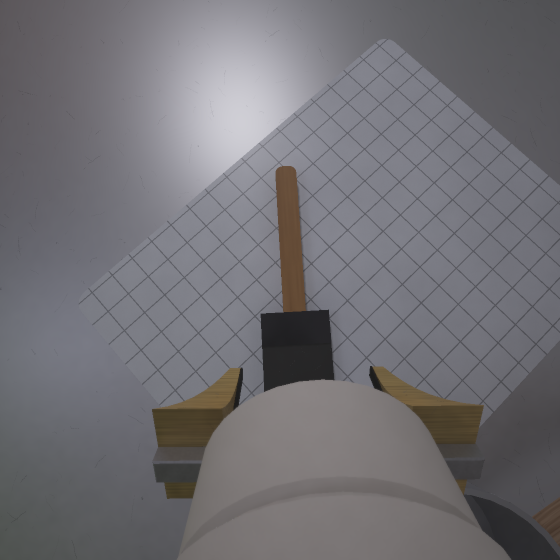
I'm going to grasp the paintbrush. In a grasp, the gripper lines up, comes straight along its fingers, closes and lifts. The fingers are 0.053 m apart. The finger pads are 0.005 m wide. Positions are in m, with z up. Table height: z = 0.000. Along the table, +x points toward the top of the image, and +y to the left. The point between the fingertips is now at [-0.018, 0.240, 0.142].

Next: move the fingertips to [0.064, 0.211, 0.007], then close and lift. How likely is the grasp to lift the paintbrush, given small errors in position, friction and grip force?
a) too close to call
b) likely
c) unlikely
c

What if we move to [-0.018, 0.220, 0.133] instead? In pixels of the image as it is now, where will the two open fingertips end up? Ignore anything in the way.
[291, 370] and [410, 369]

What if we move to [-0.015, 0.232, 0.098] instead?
[267, 359] and [365, 358]

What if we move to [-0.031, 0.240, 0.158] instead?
[237, 412] and [382, 410]

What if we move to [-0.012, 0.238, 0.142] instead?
[248, 356] and [373, 355]
